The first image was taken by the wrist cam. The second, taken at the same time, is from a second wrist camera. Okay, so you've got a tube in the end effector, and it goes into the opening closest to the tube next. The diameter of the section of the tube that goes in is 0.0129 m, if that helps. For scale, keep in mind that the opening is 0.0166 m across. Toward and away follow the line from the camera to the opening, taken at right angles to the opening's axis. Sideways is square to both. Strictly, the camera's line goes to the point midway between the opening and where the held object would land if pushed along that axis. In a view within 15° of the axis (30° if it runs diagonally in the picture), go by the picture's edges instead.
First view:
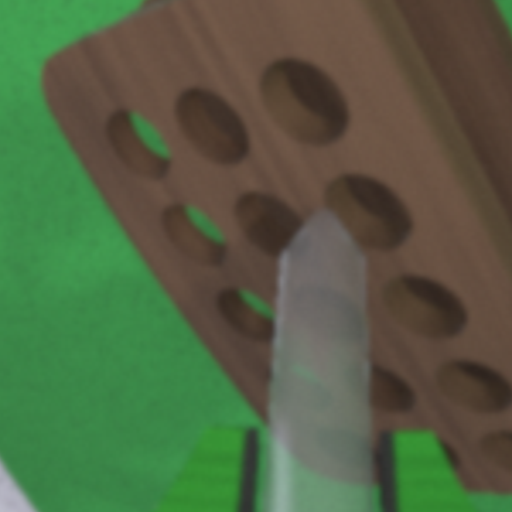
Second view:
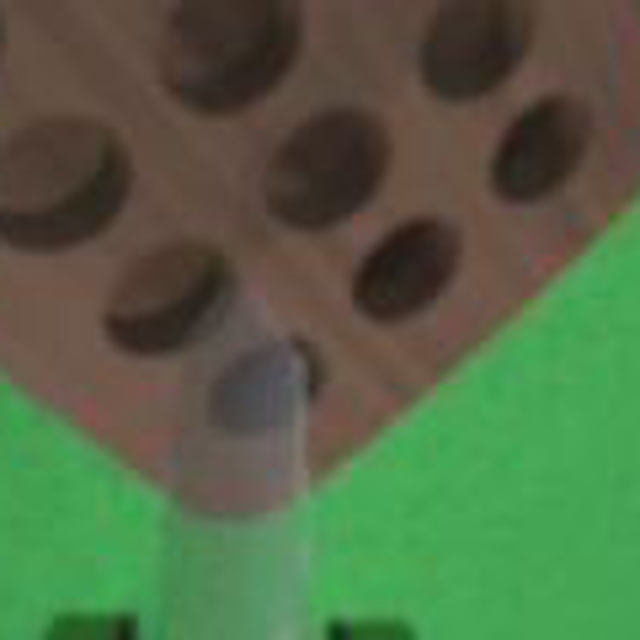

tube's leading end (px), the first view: [324, 215]
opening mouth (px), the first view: [366, 213]
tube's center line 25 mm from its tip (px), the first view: [321, 325]
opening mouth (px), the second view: [173, 300]
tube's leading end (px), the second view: [239, 294]
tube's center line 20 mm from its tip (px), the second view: [236, 427]
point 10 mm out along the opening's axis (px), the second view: [211, 356]
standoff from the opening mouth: 3.0 mm
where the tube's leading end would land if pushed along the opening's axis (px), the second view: [227, 278]
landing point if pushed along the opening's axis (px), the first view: [332, 205]
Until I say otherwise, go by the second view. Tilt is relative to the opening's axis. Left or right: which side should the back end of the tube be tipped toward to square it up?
Right
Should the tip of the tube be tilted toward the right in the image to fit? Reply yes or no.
no
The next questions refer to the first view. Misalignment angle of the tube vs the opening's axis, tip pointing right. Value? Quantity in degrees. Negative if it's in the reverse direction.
-24
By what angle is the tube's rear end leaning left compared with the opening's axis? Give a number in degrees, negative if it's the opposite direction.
-24
